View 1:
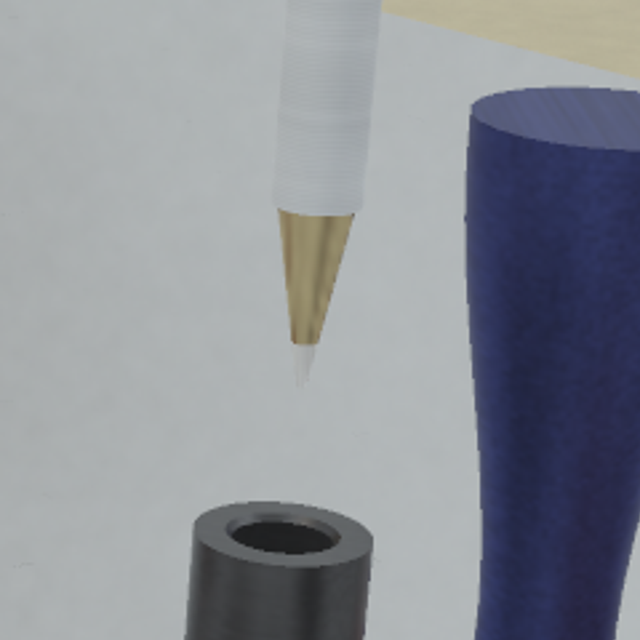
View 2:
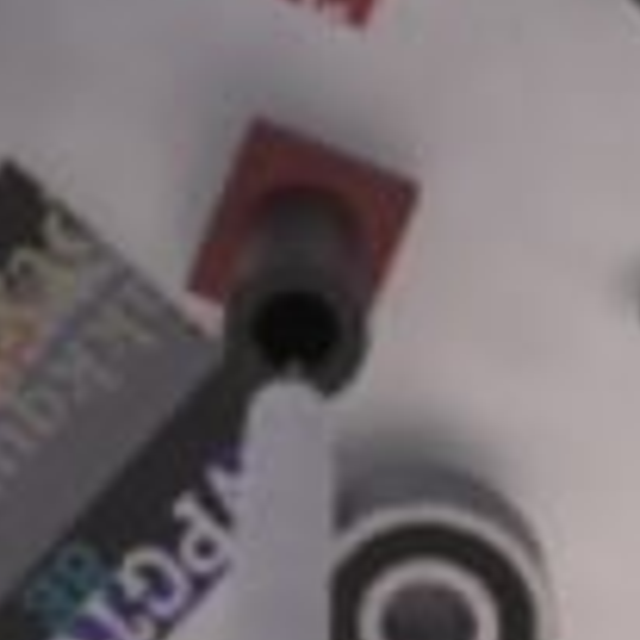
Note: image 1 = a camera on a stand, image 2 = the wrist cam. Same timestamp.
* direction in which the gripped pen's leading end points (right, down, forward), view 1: [0.00, 0.94, 0.34]
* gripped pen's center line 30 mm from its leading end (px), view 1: (325, 107)
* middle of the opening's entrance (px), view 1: (282, 533)
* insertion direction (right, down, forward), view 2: [0.12, -0.06, 0.99]
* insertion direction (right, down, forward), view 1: [0.00, 0.94, 0.34]
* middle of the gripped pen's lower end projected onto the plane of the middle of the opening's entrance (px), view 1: (288, 533)
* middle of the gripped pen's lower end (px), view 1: (300, 386)
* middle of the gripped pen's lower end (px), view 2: (292, 368)
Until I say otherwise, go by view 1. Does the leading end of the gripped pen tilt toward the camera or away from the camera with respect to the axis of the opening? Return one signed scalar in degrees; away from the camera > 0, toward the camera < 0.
0.0
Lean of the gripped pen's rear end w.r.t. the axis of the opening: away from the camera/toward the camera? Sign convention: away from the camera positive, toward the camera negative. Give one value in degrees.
0.0
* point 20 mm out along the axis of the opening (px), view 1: (298, 355)
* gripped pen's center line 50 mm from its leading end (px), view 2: (282, 523)
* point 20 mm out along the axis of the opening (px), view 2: (292, 381)
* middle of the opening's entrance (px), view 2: (295, 334)
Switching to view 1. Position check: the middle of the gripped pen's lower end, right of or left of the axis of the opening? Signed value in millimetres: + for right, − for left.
+0.6
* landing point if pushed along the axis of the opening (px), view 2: (295, 329)
